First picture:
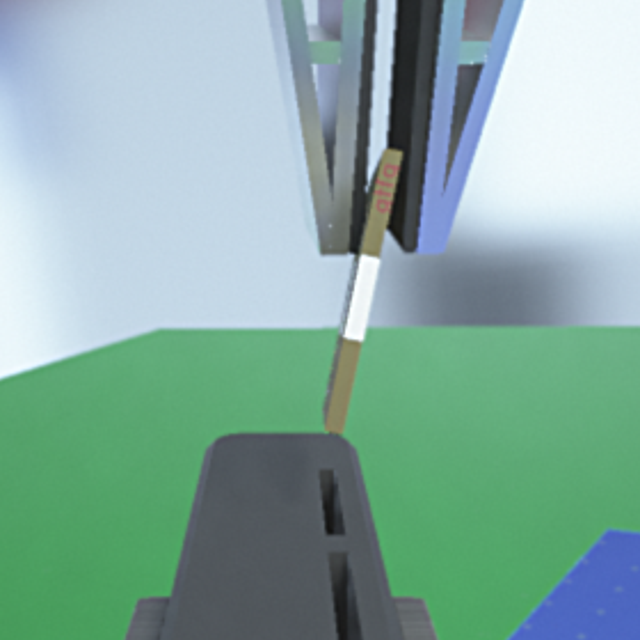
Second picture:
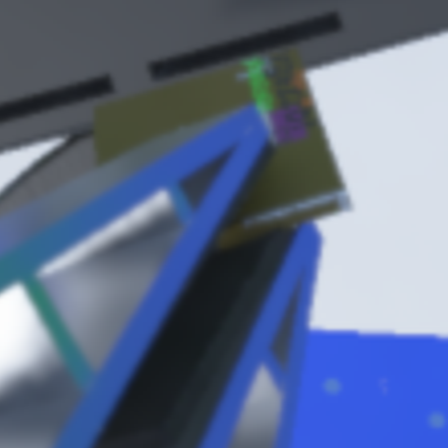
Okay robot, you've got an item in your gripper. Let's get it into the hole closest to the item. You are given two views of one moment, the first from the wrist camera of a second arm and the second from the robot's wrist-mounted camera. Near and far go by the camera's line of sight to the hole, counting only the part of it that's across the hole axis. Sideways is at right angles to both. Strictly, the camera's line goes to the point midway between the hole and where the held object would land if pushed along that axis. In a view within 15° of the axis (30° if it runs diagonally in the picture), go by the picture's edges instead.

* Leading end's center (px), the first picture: (331, 422)
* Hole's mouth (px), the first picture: (330, 499)
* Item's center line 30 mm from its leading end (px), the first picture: (381, 182)
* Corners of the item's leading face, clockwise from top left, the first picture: (321, 410), (336, 414), (342, 435), (324, 432)
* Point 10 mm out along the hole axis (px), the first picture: (331, 427)
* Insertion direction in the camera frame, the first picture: [0.00, 0.96, 0.28]
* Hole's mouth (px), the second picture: (244, 47)
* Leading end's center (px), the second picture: (197, 84)
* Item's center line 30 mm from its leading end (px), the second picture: (225, 227)
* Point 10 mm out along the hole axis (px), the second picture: (234, 72)
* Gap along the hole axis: 1.19 cm
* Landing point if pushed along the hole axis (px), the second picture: (211, 53)
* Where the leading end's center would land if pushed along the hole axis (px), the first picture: (329, 510)

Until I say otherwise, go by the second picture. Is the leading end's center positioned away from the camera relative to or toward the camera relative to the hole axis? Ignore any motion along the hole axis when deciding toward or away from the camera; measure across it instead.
Away

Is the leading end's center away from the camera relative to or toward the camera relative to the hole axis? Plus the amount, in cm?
Away, 0.24 cm

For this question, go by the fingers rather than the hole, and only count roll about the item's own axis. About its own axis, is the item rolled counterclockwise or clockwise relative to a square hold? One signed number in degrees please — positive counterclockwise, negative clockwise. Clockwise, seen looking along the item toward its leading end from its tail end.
-9.6

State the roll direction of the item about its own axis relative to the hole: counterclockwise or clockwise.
Clockwise

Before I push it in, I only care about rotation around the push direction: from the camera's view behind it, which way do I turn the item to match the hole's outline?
Counterclockwise

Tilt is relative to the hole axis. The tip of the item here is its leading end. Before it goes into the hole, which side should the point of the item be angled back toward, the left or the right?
It should be angled back toward the right.

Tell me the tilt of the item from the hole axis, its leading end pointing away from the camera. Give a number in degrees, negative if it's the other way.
-2.6

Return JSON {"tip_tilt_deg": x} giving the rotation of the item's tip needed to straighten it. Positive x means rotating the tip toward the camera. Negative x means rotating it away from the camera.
{"tip_tilt_deg": -2.6}
